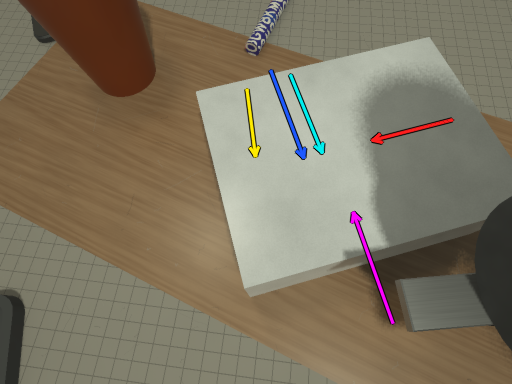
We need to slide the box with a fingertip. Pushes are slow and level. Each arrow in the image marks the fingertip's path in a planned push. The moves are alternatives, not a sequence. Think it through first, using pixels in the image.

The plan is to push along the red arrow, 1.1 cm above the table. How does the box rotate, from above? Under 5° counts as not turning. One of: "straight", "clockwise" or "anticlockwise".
Center of mass: (340, 166)
Path: (451, 120) to (372, 140)
Looking along the push, its line passes 2.5 cm right of the center of mass.
Pushing on the right turns it counterclockwise.
Answer: anticlockwise

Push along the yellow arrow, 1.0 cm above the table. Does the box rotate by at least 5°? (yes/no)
Center of mass: (340, 166)
Path: (247, 89) to (255, 155)
Looking along the push, its line passes 6.0 cm right of the center of mass.
Pushing on the right turns it counterclockwise.
Answer: yes
